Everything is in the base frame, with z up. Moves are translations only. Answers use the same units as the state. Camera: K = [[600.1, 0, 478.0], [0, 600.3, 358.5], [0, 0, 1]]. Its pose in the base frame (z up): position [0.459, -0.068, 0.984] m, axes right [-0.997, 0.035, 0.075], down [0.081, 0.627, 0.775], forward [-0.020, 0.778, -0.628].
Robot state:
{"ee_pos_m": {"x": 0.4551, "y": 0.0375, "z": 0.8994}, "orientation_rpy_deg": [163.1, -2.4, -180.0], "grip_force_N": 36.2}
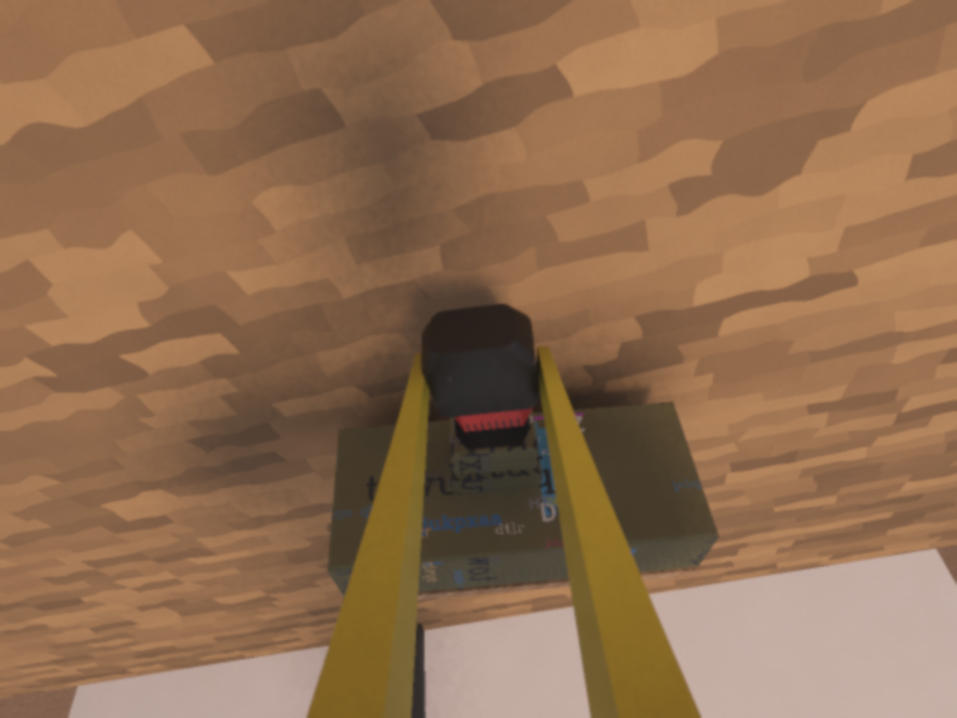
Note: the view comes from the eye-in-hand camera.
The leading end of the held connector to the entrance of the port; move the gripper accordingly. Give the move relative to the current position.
{"x": 0.0000, "y": 0.0166, "z": -0.0047}
